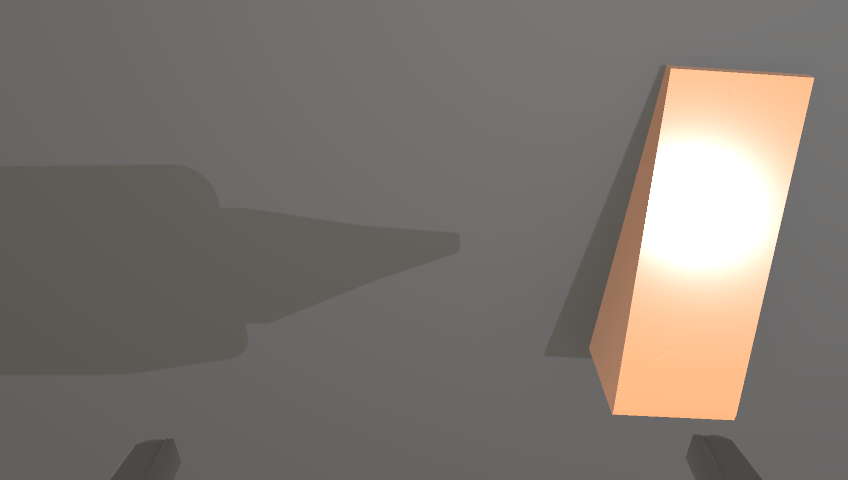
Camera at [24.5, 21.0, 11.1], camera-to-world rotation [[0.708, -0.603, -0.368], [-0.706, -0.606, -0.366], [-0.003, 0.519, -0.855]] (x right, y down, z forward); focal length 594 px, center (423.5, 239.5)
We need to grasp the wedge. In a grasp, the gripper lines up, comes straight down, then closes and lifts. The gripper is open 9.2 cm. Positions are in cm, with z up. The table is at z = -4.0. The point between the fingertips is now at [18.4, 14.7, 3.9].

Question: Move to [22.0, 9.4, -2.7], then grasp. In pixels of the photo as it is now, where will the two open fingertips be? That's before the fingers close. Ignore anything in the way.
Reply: [490, 287] and [813, 283]

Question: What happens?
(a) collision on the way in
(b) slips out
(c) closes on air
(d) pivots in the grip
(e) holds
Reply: e
